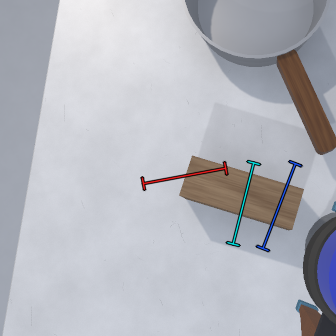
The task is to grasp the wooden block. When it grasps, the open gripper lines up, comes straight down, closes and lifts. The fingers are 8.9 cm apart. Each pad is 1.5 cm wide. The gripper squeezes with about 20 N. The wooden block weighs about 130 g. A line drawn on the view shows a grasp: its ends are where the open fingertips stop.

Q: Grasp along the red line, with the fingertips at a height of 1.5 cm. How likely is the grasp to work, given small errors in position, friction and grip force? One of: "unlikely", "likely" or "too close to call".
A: unlikely
